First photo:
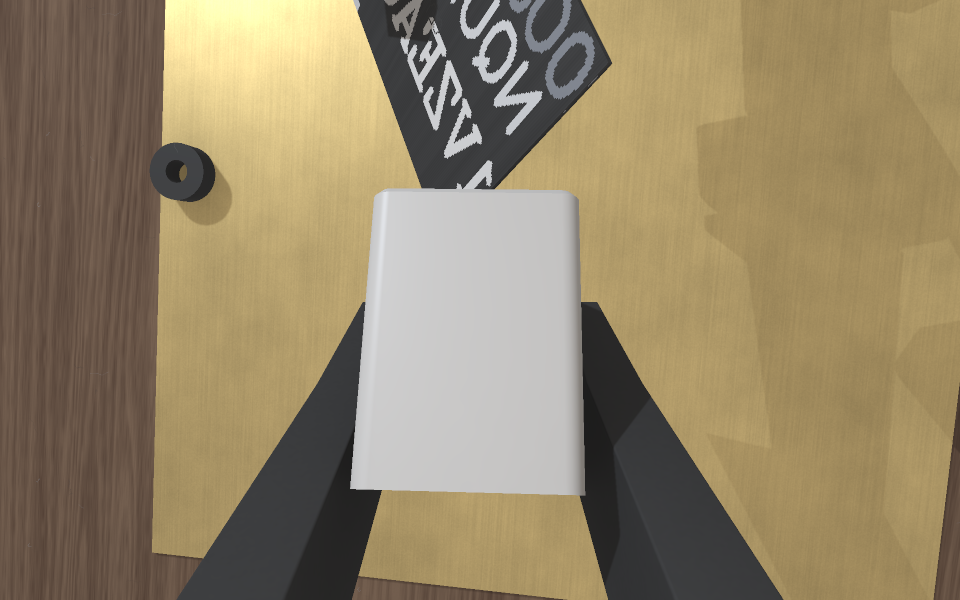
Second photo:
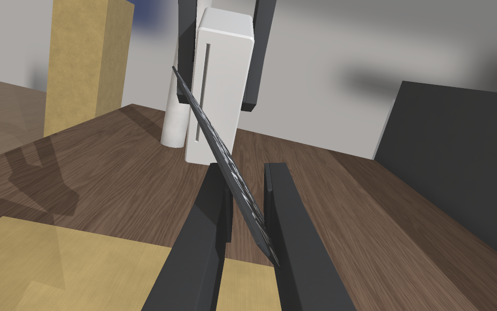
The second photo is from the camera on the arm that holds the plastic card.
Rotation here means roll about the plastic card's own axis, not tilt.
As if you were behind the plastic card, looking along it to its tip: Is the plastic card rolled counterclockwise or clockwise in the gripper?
Counterclockwise
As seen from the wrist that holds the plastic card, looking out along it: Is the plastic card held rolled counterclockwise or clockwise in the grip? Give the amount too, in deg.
Counterclockwise, 22 degrees
